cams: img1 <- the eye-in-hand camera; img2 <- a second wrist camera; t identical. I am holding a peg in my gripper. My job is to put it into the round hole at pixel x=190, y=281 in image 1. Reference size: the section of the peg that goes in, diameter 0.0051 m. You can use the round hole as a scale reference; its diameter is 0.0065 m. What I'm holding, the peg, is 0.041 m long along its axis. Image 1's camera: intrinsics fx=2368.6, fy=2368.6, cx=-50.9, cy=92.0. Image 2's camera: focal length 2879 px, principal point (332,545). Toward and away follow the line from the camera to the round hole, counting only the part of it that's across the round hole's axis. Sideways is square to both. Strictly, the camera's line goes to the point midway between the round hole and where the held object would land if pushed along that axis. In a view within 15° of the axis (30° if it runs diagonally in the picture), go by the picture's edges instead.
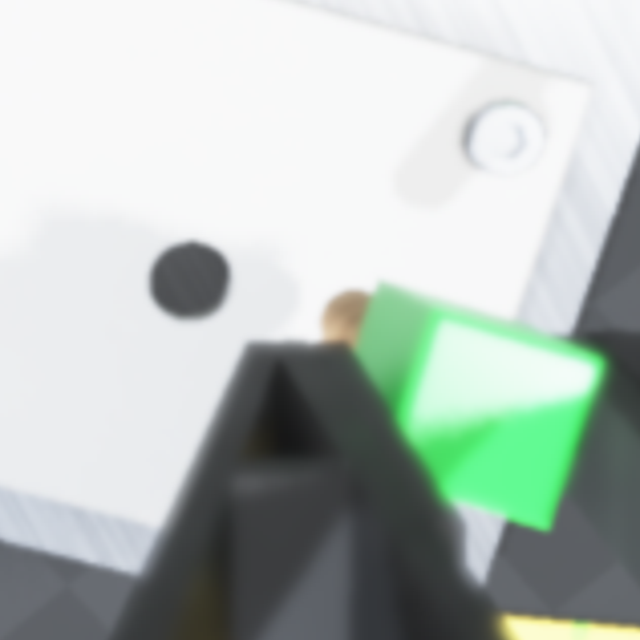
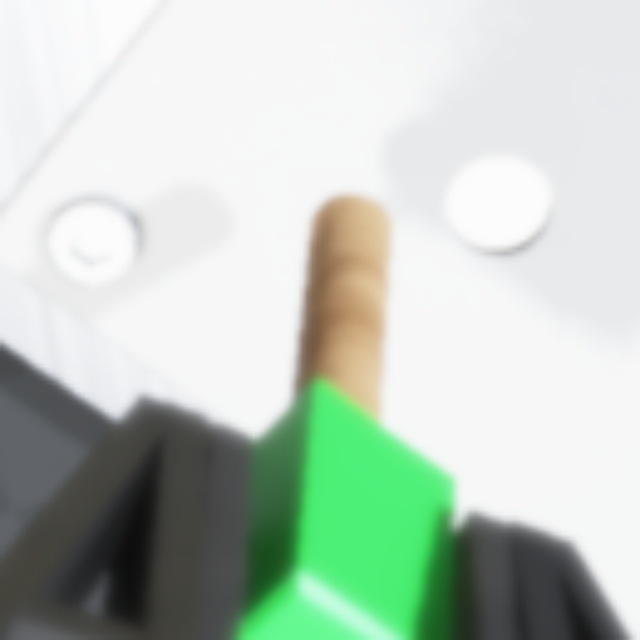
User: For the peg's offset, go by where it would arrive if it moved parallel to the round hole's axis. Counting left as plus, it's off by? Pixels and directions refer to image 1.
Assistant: -9 mm

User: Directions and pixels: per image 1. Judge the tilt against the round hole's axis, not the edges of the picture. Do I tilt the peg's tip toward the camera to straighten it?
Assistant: Yes.

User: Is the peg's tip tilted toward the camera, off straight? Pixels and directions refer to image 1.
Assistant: No.

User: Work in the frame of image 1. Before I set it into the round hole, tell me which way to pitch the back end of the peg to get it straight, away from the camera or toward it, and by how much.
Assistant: Away from the camera by 10°
